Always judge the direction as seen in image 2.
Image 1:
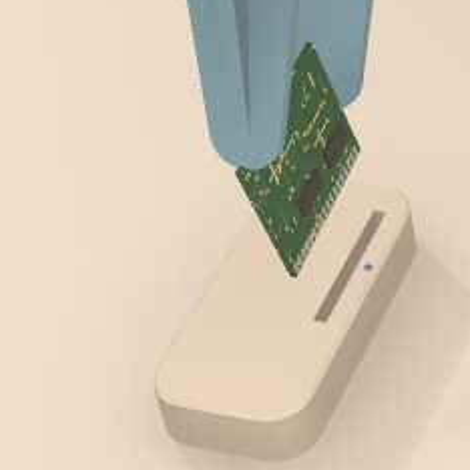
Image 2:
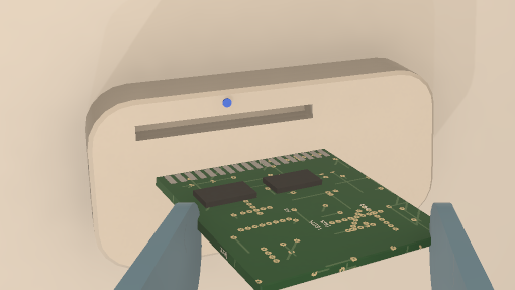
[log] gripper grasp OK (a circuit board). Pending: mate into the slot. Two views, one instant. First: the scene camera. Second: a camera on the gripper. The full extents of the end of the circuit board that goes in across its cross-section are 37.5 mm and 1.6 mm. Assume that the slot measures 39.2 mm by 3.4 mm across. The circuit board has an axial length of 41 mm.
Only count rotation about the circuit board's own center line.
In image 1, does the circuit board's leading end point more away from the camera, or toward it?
Away
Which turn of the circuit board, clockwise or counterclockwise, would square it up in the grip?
Counterclockwise
